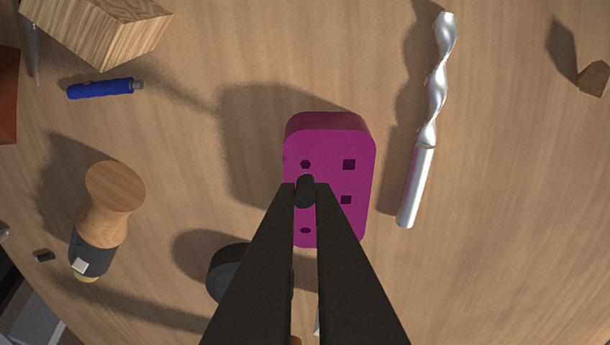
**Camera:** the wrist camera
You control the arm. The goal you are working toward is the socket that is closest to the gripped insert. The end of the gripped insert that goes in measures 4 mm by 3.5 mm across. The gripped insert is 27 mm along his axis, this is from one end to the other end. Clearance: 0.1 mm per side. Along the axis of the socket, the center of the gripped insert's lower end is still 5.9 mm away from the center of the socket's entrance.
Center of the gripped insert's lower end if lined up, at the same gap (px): (305, 173)
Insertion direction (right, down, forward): [0.00, -0.52, 0.85]
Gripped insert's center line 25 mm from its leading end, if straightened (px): (305, 224)
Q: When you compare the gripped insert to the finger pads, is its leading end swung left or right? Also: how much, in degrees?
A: Right, 1 degree
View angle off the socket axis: 30 degrees
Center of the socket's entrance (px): (305, 164)
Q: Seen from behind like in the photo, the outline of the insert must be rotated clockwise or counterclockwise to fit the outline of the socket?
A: clockwise
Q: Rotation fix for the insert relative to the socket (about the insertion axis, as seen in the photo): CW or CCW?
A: CW
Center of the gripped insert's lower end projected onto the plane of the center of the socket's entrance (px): (305, 168)
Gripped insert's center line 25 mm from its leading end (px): (304, 197)
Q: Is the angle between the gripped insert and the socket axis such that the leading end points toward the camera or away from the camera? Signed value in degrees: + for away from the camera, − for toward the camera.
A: 20
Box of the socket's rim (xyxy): [299, 160, 310, 169]
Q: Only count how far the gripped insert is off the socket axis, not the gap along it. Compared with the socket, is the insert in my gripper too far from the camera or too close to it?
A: It's too far from the camera.
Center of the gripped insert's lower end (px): (305, 177)
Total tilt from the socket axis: 20 degrees
